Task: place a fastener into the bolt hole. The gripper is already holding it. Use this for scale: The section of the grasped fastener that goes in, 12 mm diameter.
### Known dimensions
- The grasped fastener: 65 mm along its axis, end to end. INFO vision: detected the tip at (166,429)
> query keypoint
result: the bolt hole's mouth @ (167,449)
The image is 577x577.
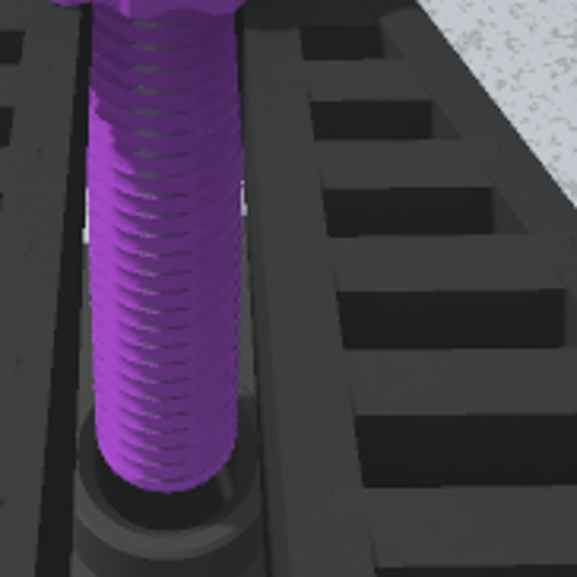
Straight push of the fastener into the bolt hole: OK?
Yes. It's lined up and straight, so guide it straight in.
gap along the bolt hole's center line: 2.5 mm
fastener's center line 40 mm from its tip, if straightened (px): (160,58)
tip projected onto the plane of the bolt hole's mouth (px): (166,448)
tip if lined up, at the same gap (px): (167,430)
